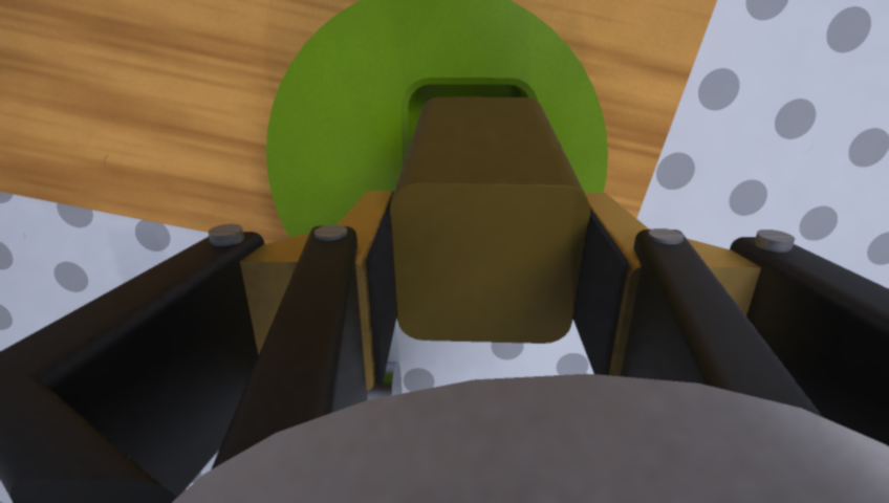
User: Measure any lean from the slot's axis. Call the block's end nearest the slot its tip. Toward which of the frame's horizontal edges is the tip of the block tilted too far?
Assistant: Toward the top edge
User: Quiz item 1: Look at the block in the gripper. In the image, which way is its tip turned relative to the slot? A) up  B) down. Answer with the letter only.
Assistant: A
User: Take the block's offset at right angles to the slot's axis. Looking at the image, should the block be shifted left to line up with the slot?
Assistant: Yes
